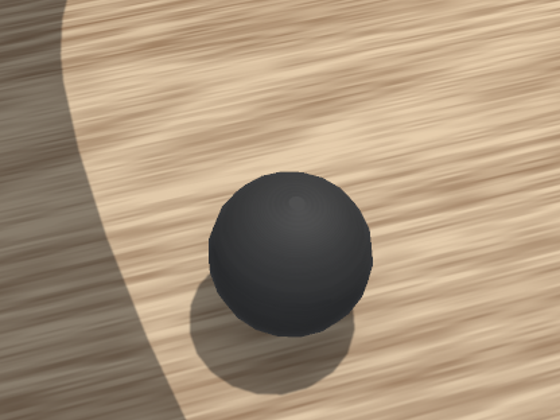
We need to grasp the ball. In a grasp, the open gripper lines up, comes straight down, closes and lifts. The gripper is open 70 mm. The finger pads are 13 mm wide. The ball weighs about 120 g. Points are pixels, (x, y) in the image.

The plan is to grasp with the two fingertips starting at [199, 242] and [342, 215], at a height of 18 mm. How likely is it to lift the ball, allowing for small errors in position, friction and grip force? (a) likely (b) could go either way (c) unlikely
b
